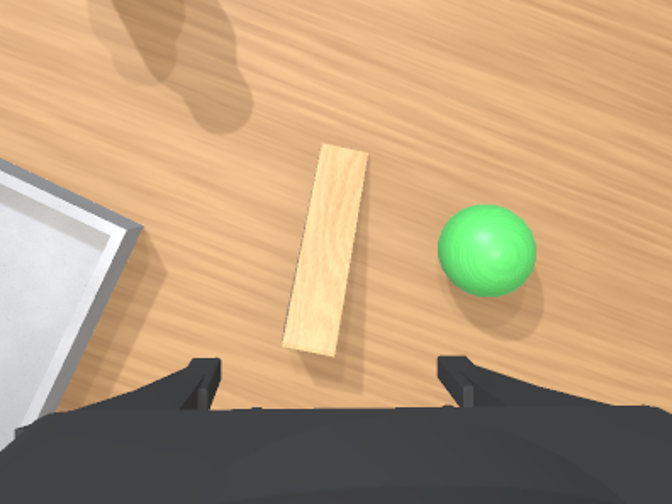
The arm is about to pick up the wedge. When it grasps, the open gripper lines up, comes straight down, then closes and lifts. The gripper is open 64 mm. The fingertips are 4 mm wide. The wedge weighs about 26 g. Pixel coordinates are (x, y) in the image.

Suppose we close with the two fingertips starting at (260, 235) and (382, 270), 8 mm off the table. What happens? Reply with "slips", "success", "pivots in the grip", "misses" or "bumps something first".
success
